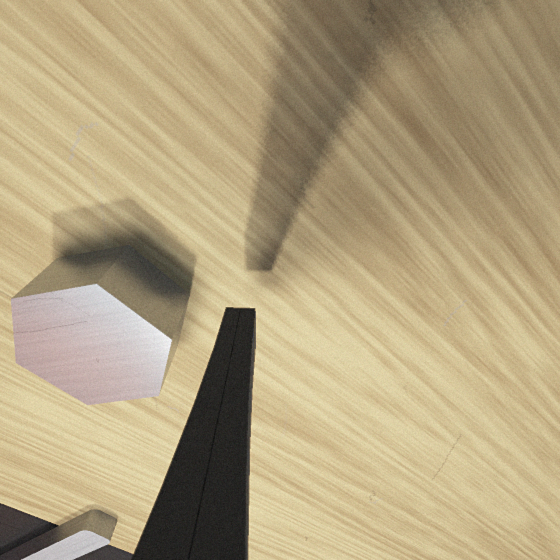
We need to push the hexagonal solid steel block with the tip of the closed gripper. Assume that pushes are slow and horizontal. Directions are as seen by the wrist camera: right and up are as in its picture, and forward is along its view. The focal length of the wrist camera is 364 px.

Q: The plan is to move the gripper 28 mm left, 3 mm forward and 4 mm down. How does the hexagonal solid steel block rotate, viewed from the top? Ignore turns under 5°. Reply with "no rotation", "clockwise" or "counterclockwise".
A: no rotation

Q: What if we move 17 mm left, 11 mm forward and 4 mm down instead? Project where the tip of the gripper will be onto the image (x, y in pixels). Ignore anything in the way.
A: (185, 329)

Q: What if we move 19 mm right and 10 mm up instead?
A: (317, 281)
